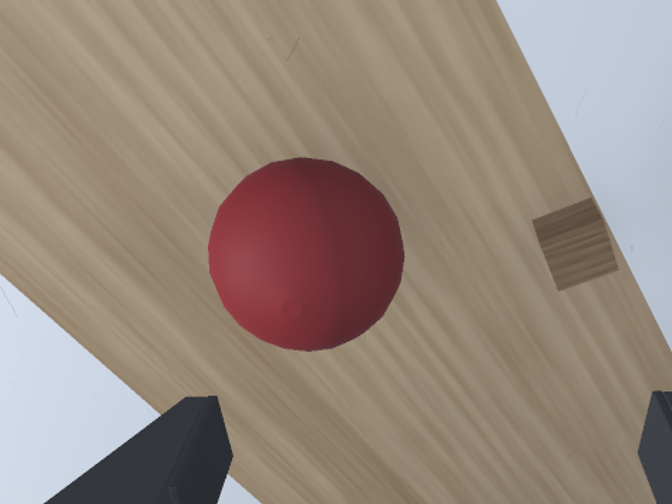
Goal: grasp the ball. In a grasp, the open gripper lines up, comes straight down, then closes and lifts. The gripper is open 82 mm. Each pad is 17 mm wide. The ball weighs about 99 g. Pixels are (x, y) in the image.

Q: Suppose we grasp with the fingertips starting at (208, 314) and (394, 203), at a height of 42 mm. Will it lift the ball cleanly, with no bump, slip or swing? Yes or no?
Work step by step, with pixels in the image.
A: Way in: clear.
The fingers overlap it by 27 mm from their tips.
Width at the pads: 66 mm
Once gripped, the pads press on it about 10° from head-on.
Weight: about 99 g
Center of mass: (308, 255), 3 mm horizontally from the middle of where it's gripped
The pads can hold that.
Answer: Yes
